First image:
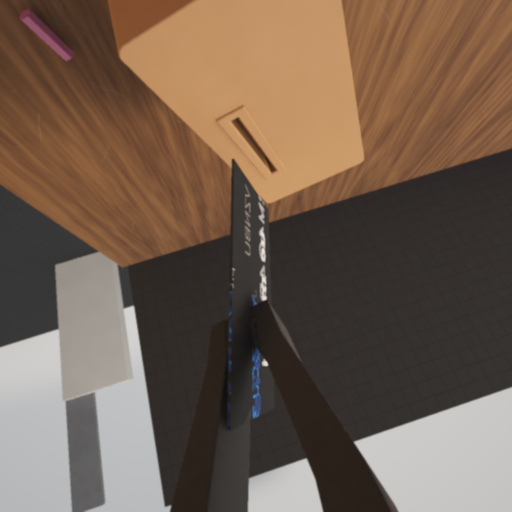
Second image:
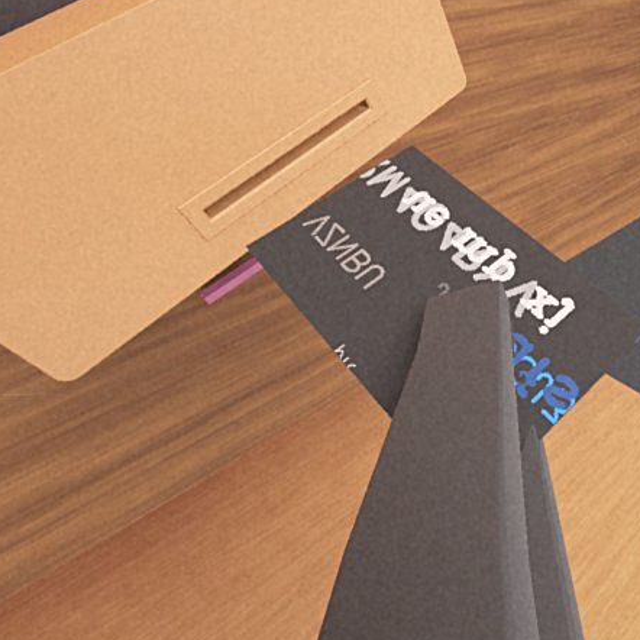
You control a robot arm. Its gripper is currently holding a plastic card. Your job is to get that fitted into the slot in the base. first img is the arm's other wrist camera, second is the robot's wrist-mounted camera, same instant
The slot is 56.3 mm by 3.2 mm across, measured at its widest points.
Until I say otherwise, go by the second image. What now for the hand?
Tilt the plastic card's tail end 12° toward the top of the picture and 13° nearer to the camera, pivoting on its tip. Roll it 4° anticlockwise, as seen from its tail end. Shift the plastic card 4.0 mm toward the top of the picture and 6.9 mm nearer to the camera. Then guide it straight in.
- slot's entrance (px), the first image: [257, 150]
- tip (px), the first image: [252, 187]
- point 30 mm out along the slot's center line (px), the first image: [279, 207]
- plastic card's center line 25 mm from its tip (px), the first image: [253, 242]
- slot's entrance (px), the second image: [294, 155]
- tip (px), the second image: [335, 192]
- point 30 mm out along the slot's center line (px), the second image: [347, 181]
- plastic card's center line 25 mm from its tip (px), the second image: [389, 243]
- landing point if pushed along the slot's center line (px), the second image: [307, 178]
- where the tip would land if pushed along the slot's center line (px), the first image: [241, 157]
